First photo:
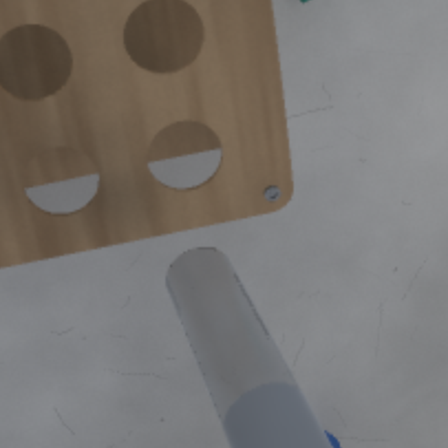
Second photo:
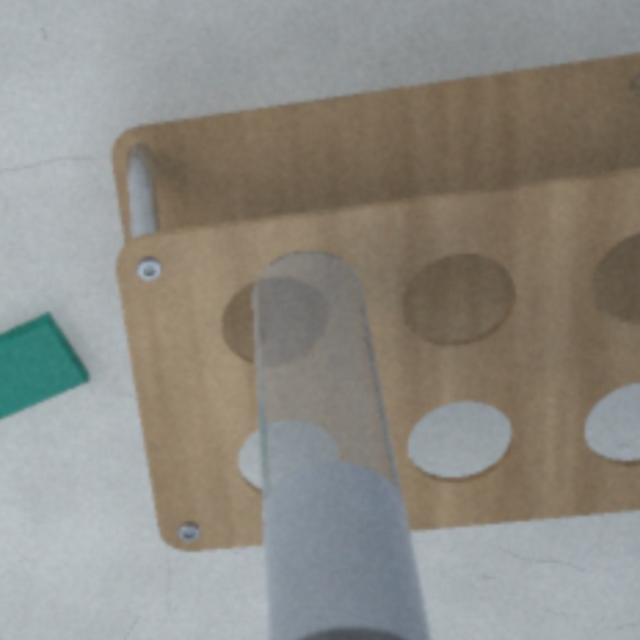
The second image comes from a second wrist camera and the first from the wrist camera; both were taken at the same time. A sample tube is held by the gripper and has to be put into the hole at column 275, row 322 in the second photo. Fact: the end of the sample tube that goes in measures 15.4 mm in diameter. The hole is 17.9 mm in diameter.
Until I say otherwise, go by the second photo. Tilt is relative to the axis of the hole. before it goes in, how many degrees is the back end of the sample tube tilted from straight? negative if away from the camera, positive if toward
+2°

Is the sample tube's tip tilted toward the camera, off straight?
No.

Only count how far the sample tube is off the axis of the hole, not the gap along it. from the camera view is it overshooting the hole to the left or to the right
to the right

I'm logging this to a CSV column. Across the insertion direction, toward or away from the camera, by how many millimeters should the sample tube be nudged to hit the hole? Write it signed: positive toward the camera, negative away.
-18

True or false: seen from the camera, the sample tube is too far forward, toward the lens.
True

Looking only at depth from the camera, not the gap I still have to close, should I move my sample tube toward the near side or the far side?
Toward the far side.

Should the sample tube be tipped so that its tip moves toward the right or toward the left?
Its tip should move toward the left.
